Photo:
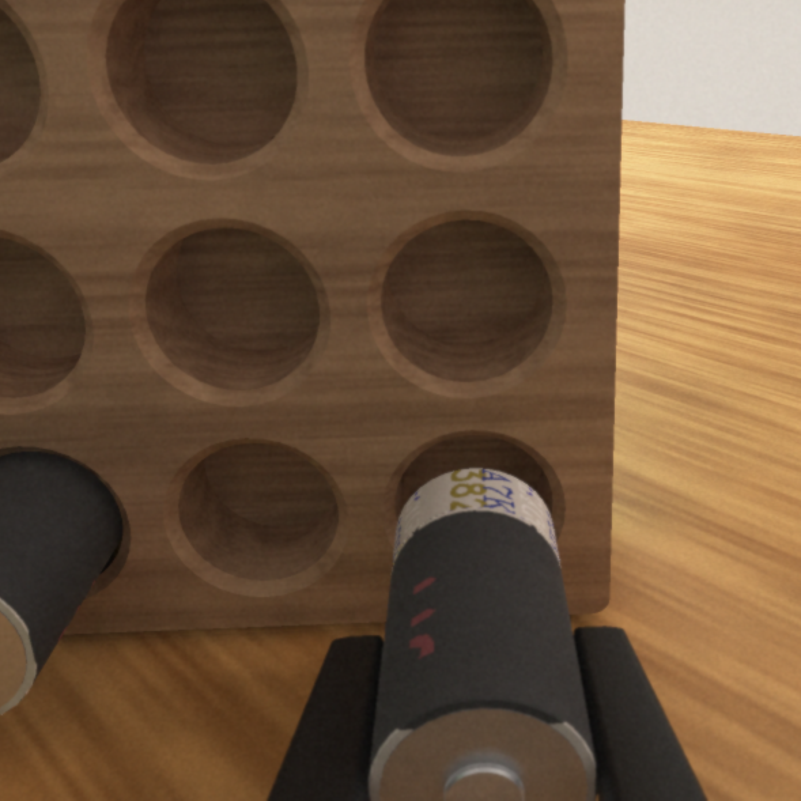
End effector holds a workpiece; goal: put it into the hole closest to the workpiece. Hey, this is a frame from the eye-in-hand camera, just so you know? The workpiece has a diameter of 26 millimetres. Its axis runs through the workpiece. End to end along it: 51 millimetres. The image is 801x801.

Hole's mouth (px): (474, 512)
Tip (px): (474, 536)
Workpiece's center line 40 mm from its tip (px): (481, 723)
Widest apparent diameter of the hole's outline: 159 px
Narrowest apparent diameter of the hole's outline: 138 px
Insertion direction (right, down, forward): [-0.03, -0.34, 0.94]
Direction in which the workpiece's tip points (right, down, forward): [-0.03, -0.34, 0.94]
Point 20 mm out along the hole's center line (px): (476, 584)
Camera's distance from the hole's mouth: 16.0 cm
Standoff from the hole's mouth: 7.8 mm
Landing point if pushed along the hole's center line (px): (474, 510)
